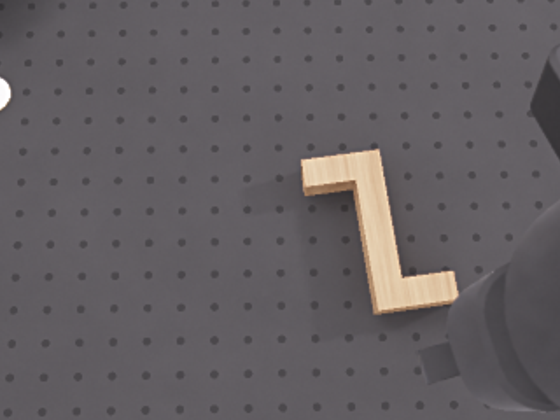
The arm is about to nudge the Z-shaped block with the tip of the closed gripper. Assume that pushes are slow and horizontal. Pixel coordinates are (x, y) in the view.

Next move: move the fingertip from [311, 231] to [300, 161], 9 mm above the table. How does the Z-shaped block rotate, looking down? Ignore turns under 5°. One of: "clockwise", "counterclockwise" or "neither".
clockwise

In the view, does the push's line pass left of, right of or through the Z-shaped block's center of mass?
Left of it

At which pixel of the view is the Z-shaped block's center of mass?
[376, 232]
